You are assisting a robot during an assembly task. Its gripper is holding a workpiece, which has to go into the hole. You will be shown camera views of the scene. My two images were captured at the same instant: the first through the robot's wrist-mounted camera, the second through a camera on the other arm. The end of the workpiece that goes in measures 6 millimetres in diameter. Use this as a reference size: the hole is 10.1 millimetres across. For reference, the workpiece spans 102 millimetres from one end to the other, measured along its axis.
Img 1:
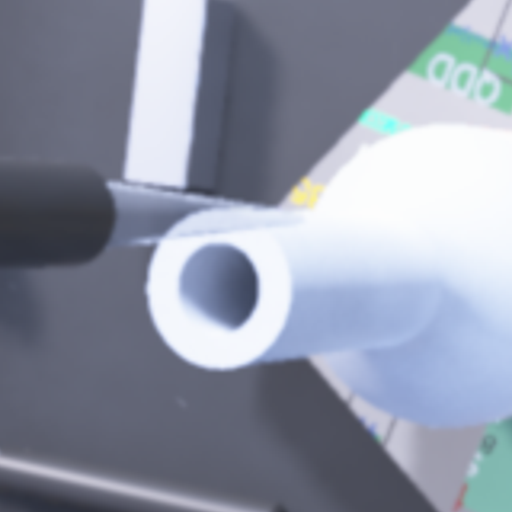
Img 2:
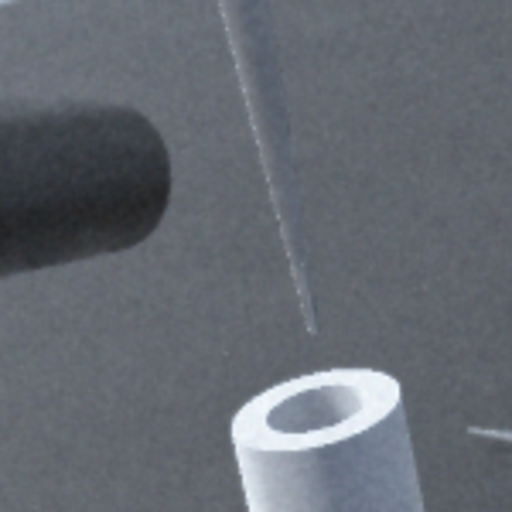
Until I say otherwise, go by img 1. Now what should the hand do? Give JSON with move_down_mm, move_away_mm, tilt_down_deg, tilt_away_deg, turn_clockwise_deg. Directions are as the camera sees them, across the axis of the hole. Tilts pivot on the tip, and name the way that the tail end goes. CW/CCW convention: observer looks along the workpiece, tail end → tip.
{"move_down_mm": 7.1, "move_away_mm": 11.0, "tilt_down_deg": 0, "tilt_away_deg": 0, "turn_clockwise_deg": 0}

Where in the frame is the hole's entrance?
(218, 288)

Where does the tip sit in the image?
(300, 218)

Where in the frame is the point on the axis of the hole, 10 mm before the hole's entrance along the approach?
(173, 290)

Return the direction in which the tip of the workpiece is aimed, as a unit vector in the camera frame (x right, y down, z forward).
[0.38, 0.03, 0.92]

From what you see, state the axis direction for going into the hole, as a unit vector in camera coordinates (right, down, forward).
[0.38, 0.03, 0.92]

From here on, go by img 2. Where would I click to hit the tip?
(314, 332)

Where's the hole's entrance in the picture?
(316, 408)

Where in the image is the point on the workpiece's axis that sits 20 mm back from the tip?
(277, 154)

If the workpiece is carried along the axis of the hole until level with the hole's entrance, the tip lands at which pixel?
(319, 355)

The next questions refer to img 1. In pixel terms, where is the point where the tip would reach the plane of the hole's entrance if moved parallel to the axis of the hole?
(311, 219)
